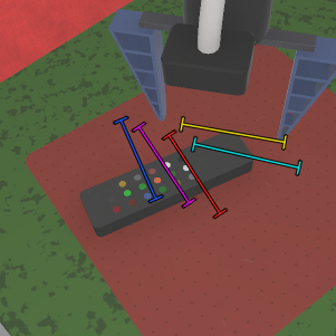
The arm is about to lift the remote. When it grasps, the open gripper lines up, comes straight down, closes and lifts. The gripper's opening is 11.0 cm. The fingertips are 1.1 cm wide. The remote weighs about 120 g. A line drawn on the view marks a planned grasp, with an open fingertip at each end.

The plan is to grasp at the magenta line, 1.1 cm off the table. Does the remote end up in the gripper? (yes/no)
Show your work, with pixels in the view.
Open fingertips: (138, 127) and (189, 202)
Way in: clear.
The fingers overlap it by 0.8 cm from their tips.
Width at the pads: 4.5 cm
Once gripped, the pads press on it head-on.
Weight: about 120 g
Center of mass: (169, 180), 0.4 cm horizontally from the middle of where it's gripped
The pads can hold that.
Answer: yes
